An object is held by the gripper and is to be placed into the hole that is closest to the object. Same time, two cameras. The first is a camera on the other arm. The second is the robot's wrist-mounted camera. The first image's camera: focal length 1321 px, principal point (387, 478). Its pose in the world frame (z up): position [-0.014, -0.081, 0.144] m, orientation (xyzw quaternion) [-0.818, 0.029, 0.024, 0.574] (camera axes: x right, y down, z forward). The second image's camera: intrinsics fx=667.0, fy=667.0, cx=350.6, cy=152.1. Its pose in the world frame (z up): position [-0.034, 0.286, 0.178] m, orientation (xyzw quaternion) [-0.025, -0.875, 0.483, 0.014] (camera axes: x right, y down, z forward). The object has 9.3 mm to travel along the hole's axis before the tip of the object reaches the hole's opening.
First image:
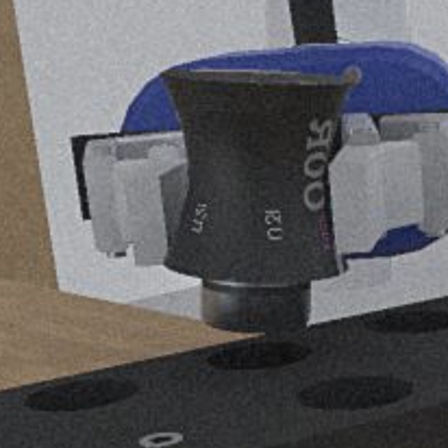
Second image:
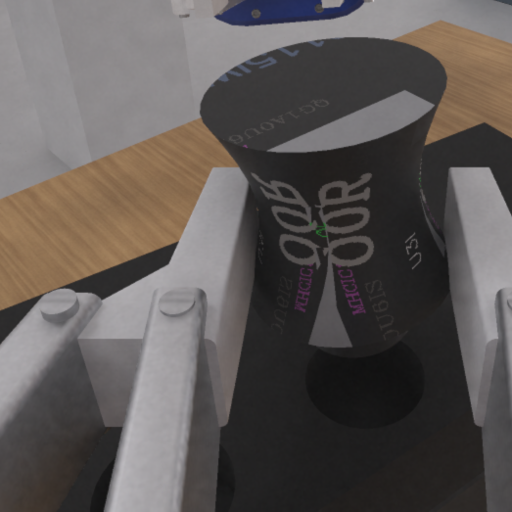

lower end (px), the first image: (255, 321)
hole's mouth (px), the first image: (258, 355)
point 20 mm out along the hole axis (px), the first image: (248, 265)
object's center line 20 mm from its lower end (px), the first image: (256, 226)
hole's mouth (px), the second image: (365, 376)
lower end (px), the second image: (358, 313)
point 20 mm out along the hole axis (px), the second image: (366, 300)
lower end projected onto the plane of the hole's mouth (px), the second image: (357, 346)
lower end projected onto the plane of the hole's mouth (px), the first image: (260, 364)
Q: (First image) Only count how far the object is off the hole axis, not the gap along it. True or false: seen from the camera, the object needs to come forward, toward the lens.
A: False
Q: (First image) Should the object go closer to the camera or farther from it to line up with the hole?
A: Farther
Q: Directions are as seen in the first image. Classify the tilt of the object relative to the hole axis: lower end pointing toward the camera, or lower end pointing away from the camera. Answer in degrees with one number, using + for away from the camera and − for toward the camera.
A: 1
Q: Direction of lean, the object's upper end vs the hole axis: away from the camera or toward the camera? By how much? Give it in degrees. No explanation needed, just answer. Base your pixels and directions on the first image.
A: 1° toward
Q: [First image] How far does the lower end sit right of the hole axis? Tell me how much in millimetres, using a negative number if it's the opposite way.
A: 0.2
